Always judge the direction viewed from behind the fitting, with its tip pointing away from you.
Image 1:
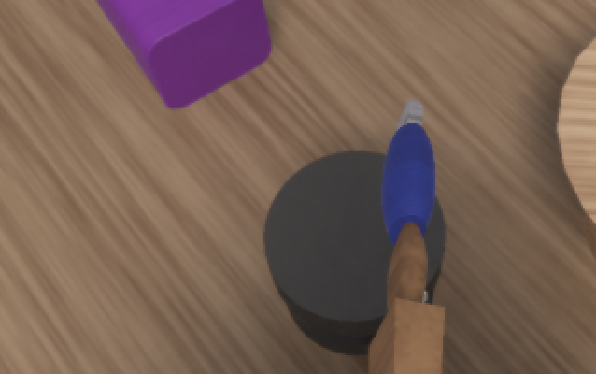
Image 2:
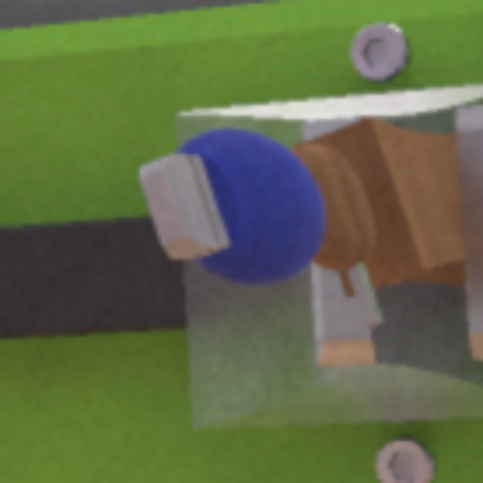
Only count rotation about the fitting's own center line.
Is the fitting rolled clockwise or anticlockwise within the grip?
Clockwise

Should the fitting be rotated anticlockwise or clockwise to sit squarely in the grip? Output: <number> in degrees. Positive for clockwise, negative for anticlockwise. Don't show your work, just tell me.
-16
